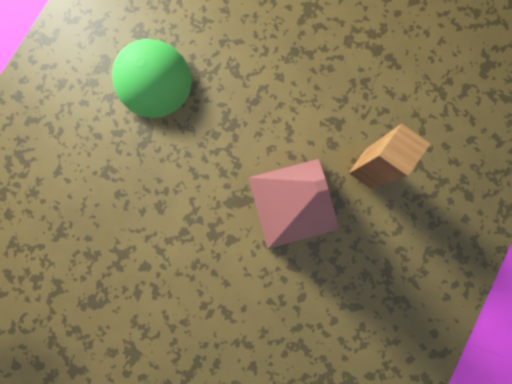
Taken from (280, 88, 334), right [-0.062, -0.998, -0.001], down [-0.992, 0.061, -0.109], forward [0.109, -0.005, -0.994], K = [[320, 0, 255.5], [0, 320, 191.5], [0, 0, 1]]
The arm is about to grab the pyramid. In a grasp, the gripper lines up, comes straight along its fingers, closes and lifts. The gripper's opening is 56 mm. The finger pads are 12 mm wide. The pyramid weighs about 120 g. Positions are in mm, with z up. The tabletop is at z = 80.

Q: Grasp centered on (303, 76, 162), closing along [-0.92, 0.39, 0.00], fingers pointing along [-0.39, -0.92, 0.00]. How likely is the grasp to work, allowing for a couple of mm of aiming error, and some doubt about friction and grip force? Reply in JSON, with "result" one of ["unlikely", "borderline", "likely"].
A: {"result": "unlikely"}
